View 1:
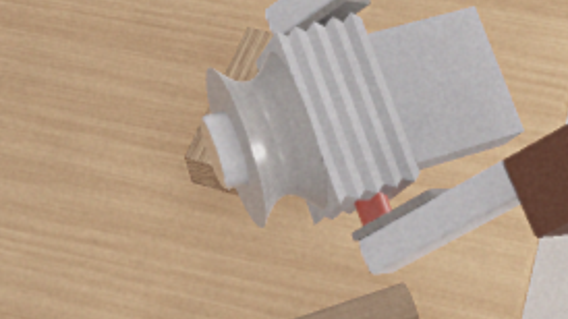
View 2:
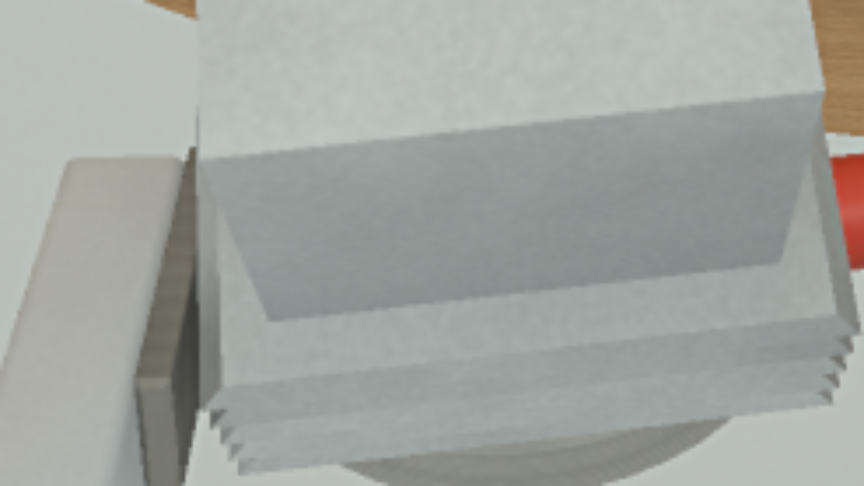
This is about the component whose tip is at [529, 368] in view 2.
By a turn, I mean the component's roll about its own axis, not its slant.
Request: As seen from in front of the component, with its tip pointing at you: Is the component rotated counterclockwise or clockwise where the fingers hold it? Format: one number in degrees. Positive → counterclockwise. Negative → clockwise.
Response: -5
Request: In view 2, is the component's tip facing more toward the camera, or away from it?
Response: away
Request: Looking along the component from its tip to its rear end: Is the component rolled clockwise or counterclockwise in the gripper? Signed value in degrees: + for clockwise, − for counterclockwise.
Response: 5
